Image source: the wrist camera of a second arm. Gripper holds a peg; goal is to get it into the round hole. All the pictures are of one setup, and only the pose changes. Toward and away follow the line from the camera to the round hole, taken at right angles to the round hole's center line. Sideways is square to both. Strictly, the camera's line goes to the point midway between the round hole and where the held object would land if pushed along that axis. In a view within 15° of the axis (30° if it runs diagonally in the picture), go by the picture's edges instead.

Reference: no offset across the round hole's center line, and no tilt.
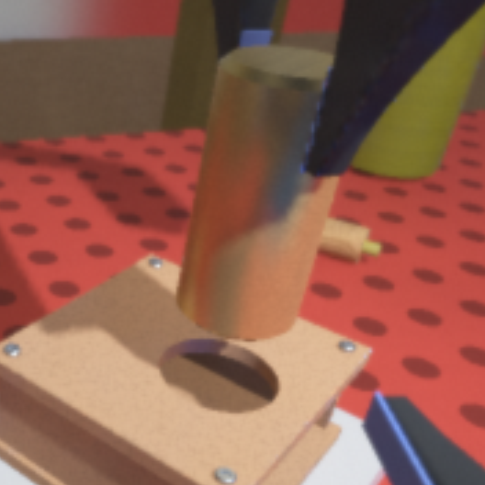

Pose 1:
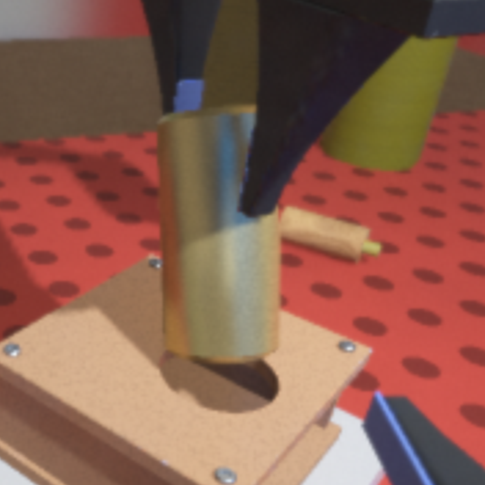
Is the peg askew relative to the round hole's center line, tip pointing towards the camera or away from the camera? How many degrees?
21 degrees towards
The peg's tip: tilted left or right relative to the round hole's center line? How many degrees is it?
14 degrees right
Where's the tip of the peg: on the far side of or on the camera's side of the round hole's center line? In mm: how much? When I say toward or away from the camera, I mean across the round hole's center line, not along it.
2 mm to the far side
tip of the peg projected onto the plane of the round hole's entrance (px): (216, 368)
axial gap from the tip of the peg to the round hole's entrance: 6 mm

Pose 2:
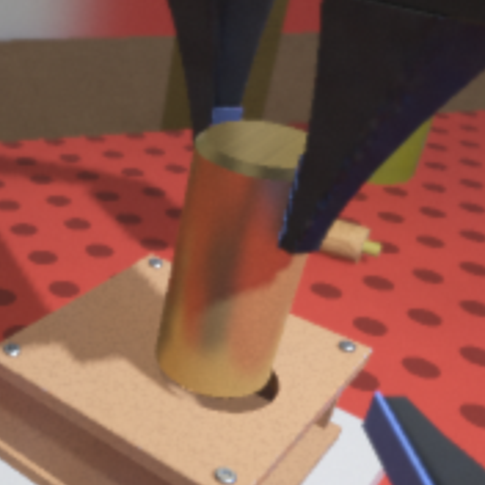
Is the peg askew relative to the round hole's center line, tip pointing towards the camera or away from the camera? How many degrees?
2 degrees away
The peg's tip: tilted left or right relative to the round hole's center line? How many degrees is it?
1 degree left
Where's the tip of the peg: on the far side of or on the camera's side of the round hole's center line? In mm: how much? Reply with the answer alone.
2 mm to the camera's side
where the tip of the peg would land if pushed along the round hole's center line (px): (208, 374)
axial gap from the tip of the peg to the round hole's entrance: 3 mm

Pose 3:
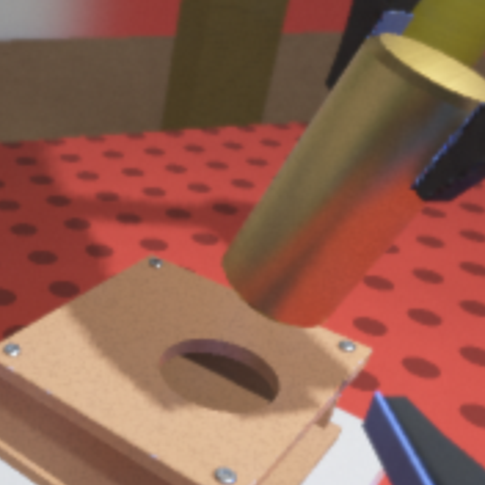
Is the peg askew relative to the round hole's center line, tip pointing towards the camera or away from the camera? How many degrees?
3 degrees away
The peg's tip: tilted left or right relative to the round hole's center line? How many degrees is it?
18 degrees left
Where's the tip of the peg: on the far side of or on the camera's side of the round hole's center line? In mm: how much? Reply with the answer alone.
6 mm to the far side
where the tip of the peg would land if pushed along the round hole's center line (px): (250, 368)
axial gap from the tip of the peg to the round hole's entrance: 25 mm

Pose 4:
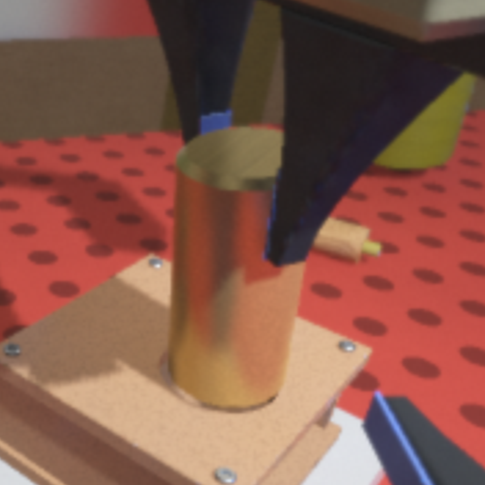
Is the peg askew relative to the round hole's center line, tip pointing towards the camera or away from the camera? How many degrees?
5 degrees away
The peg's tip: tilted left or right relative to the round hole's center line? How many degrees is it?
6 degrees right
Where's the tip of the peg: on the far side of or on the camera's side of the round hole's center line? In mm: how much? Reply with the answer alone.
3 mm to the camera's side
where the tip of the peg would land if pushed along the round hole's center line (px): (223, 382)
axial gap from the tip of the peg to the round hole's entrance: 3 mm

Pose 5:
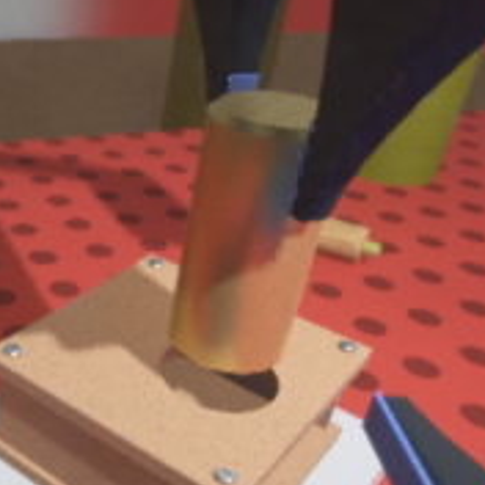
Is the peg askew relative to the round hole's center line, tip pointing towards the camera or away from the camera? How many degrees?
0 degrees
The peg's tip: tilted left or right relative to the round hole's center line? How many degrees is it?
0 degrees
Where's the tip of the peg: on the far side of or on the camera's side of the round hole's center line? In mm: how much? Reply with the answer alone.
0 mm
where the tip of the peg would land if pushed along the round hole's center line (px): (216, 373)
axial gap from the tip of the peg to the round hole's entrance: 10 mm

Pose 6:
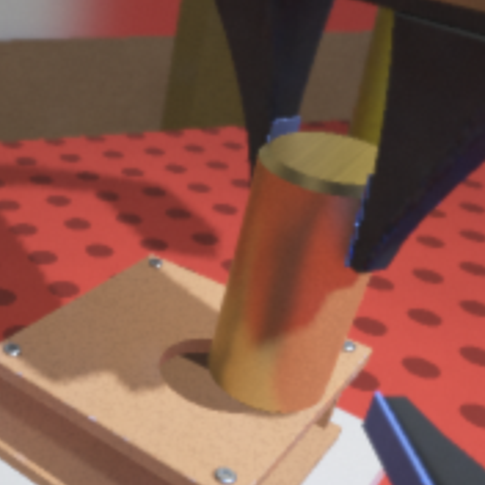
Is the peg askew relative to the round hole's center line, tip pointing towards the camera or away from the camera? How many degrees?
3 degrees away
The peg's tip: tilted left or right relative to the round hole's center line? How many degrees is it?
1 degree left
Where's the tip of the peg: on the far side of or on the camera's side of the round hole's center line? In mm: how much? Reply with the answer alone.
1 mm to the camera's side
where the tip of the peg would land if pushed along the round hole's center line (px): (261, 386)
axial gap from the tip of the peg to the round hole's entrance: 3 mm
